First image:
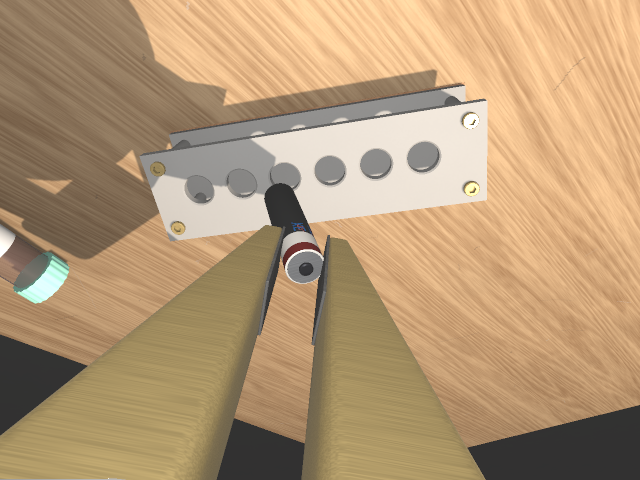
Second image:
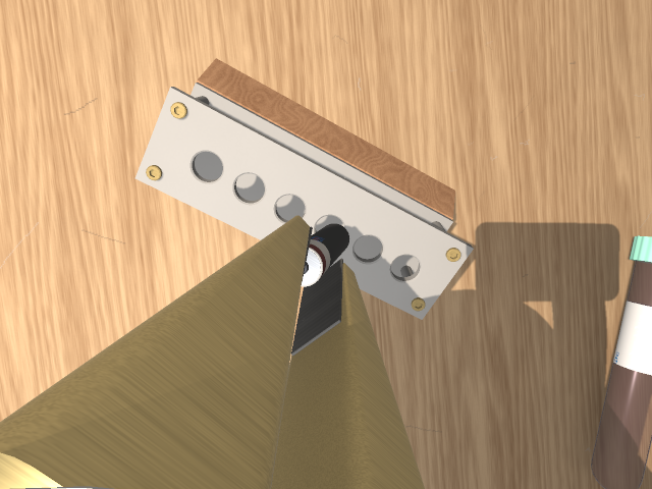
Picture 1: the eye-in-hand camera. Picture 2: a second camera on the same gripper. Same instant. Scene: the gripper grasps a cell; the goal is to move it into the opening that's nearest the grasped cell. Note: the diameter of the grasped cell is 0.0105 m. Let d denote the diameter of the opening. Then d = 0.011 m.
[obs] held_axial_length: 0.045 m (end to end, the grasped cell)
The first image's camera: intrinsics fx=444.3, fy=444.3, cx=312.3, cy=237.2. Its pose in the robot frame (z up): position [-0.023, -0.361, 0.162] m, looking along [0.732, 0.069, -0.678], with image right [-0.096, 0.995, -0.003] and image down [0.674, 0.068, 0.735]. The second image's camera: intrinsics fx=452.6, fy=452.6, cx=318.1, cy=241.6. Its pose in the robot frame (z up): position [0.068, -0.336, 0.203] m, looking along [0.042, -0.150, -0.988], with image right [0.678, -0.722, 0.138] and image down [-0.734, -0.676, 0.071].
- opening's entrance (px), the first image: (284, 178)
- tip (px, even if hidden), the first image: (279, 197)
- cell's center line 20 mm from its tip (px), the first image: (289, 224)
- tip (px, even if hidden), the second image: (334, 238)
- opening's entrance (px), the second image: (329, 230)
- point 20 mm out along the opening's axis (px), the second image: (329, 251)
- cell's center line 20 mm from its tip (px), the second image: (322, 249)
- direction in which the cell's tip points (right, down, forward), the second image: [0.22, -0.17, 0.96]
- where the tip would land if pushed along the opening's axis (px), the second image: (334, 226)
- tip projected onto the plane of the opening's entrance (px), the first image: (284, 183)
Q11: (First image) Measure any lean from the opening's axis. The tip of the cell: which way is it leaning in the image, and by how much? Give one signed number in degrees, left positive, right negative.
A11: 16°
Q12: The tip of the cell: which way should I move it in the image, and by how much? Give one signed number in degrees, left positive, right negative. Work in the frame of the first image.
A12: -16°
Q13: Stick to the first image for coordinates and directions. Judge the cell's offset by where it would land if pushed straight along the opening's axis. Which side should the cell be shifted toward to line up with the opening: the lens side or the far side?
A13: the lens side
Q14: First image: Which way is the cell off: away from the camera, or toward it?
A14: away
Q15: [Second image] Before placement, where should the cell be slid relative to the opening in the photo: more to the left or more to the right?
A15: It should be slid more to the left.
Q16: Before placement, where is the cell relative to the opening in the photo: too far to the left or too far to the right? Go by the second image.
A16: It's too far to the right.
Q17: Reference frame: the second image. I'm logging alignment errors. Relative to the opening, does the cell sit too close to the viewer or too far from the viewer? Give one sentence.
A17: It sits too close to the viewer.
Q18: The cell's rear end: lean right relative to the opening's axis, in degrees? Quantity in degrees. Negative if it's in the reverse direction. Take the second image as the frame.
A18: -11
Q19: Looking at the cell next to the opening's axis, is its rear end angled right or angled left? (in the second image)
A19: left
